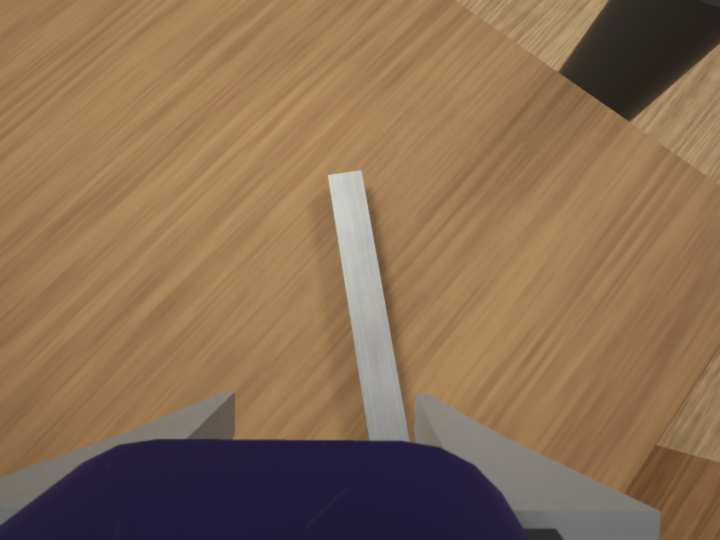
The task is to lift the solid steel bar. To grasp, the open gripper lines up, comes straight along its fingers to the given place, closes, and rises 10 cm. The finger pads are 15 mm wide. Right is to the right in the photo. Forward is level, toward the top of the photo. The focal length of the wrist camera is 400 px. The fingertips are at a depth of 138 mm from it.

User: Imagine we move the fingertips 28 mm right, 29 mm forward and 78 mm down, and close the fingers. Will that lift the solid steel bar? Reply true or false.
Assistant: true

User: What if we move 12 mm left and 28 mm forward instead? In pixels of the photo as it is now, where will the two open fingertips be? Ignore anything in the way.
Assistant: (208, 330) and (380, 332)

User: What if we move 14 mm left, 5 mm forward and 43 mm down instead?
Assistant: (233, 389) and (370, 391)

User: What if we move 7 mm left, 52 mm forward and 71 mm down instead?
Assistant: (266, 295) and (379, 297)

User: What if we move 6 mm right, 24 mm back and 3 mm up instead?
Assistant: (246, 493) and (437, 494)

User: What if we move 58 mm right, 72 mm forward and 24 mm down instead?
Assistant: (392, 235) and (531, 236)

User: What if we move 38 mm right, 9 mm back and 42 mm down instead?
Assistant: (347, 422) and (486, 423)

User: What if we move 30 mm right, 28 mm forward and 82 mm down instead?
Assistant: (335, 341) and (445, 342)
